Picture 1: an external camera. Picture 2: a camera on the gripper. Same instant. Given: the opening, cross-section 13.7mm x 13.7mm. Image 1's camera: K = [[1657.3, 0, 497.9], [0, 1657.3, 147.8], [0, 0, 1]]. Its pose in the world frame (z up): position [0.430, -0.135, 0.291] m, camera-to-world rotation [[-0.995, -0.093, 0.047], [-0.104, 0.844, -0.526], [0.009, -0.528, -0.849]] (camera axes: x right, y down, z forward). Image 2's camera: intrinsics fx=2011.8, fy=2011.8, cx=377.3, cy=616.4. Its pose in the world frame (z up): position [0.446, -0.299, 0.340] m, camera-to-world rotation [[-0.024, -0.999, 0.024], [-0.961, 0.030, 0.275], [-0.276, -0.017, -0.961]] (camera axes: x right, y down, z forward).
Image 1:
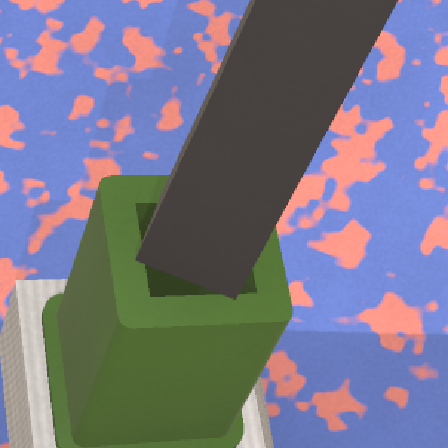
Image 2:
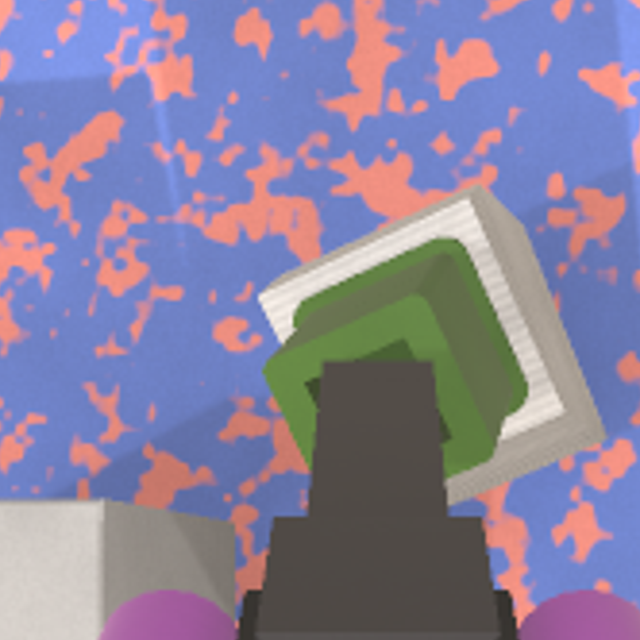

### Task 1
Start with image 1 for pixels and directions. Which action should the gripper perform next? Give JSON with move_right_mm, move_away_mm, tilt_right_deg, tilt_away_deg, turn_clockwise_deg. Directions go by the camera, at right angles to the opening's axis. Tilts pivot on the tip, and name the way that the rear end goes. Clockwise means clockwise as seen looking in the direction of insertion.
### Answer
{"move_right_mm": -0.1, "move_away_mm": -0.1, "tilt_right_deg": -2, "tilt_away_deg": -8, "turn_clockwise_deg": -26}
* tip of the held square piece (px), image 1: (199, 242)
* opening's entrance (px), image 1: (196, 248)
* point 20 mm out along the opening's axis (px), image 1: (234, 160)
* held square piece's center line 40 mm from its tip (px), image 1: (307, 25)
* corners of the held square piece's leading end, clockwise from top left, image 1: (164, 186), (259, 225), (235, 299), (135, 260)
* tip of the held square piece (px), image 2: (377, 413)
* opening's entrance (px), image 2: (378, 410)
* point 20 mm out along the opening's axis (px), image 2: (355, 450)
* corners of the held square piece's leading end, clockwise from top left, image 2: (322, 360), (433, 360), (431, 466), (323, 466)
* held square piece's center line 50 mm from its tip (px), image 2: (377, 550)
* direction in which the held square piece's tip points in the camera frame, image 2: [0.00, -0.36, 0.93]
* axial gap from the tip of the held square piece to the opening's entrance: 1 mm
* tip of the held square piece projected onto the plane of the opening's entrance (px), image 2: (379, 411)
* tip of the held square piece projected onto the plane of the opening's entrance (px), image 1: (196, 247)

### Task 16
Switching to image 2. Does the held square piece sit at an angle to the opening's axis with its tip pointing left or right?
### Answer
left

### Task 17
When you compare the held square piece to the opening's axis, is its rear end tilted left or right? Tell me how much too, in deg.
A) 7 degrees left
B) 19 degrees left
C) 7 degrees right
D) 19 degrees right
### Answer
C
